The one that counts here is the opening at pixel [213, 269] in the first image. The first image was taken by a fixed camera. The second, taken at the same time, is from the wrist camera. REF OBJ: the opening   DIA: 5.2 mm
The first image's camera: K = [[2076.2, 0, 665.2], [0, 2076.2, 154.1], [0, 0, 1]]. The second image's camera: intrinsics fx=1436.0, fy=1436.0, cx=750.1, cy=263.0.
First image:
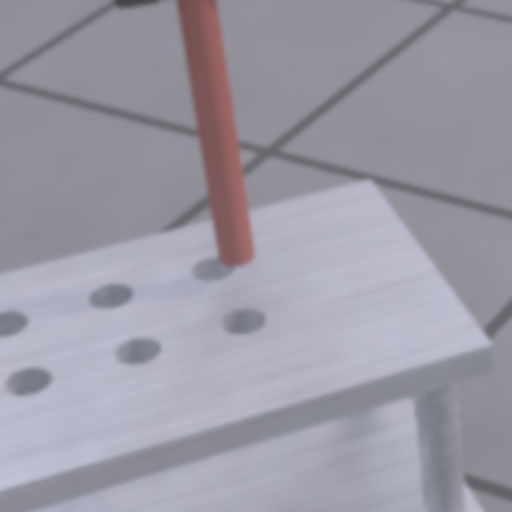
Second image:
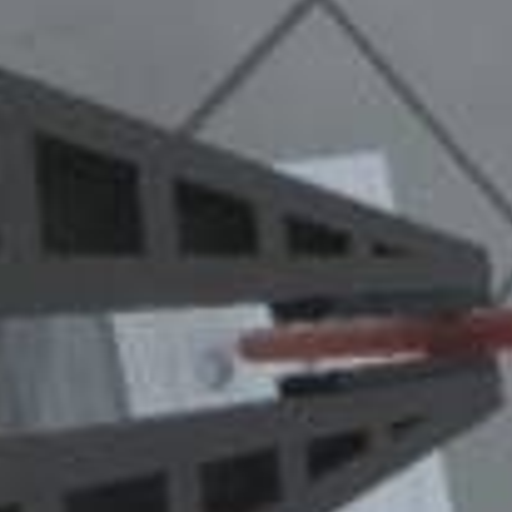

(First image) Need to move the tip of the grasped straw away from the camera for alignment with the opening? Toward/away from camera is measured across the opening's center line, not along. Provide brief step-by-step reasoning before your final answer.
The first image: tip at (236, 256), opening at (213, 269)
The second image: tip at (253, 346), opening at (213, 371)
Let g be the gap along the axis, d the offset away from the first image's camera, and s the offset to the right in the first image
s ≈ 3.0 mm
In the first image it looks 1.0 mm out along the axis: 0.84 g + 0.54 d = 1.0
In the second image it looks 4.7 mm out along the axis: 0.47 g - 0.88 d + 0.06 s = 4.7
Solving: g = 3.3 mm, d = -3.4 mm
Answer: yes
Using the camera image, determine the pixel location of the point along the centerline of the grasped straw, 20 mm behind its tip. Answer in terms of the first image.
(213, 110)
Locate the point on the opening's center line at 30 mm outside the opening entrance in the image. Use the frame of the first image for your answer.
(180, 48)
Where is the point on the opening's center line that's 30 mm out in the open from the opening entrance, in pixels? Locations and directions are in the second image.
(353, 361)
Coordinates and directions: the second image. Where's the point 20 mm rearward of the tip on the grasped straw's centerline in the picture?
(345, 339)
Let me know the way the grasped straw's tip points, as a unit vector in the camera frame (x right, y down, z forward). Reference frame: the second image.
[-0.75, 0.07, 0.66]
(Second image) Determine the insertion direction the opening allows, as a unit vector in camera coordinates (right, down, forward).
[-0.75, 0.09, 0.66]
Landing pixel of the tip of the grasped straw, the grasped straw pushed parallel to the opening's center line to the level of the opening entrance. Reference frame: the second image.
(239, 347)
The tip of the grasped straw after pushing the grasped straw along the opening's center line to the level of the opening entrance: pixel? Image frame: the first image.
(240, 280)
